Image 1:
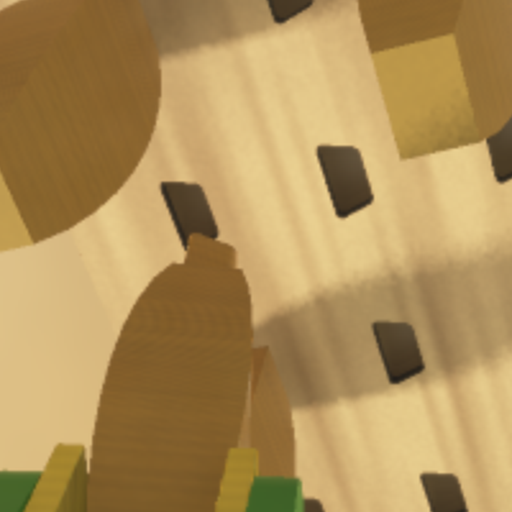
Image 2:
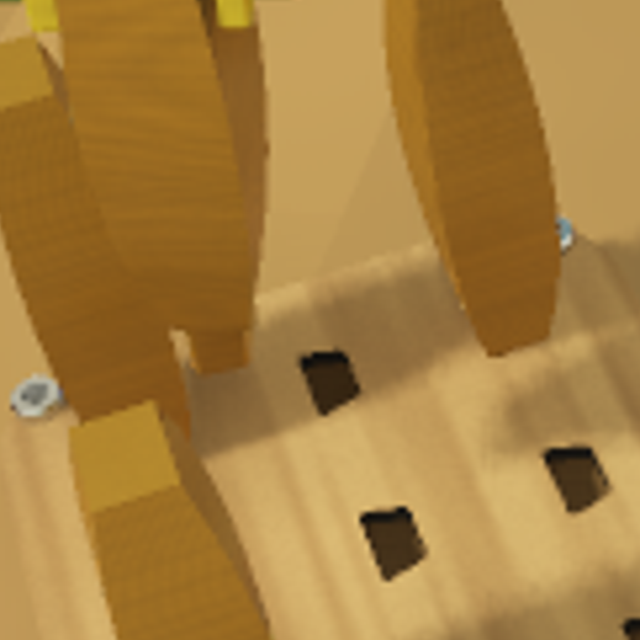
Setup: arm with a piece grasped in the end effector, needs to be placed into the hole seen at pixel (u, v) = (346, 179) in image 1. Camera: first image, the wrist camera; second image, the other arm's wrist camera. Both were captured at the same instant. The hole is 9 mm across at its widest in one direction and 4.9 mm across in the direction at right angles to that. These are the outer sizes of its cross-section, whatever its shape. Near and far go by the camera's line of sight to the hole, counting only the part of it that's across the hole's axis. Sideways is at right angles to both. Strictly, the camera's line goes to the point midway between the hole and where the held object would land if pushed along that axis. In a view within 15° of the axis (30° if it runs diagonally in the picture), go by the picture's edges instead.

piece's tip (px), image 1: (213, 272)
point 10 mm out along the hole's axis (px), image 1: (335, 216)
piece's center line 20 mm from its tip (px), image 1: (190, 390)
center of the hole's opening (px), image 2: (394, 539)
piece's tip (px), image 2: (227, 339)
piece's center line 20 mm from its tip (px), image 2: (191, 175)
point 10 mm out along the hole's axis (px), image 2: (376, 473)
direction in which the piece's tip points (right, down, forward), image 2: [-0.05, 0.58, 0.81]
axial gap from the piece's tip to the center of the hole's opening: 28 mm
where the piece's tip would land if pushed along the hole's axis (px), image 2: (293, 536)
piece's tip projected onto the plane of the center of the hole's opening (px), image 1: (259, 159)

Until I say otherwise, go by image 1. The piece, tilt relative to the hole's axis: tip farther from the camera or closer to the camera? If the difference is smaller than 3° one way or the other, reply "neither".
neither

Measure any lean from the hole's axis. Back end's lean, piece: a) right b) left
a

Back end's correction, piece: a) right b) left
b

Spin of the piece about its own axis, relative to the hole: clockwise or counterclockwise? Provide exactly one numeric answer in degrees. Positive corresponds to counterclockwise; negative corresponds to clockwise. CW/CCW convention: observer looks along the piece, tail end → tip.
-21

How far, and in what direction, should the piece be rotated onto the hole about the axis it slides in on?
21 degrees counterclockwise
